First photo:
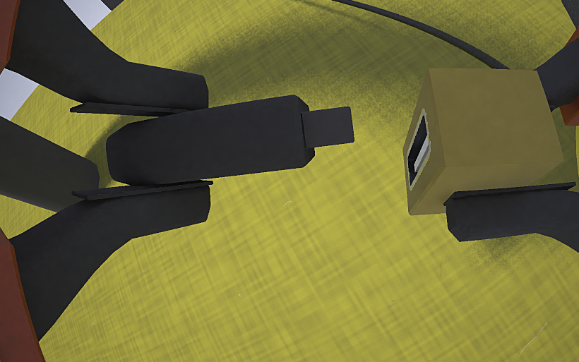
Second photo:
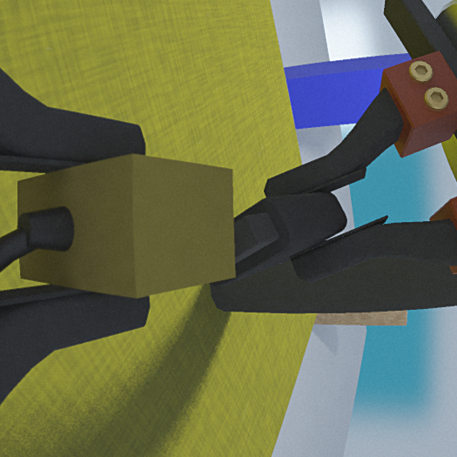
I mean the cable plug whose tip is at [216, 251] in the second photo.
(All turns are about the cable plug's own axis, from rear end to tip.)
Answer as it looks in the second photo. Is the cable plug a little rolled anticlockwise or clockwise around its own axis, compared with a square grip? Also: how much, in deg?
2° anticlockwise
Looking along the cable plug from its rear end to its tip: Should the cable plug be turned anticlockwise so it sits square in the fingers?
Yes
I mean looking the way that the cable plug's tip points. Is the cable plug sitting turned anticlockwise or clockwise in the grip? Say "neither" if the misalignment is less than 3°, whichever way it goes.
neither
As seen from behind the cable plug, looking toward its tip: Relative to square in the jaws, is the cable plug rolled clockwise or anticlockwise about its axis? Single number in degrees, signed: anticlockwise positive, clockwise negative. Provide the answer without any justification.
-2
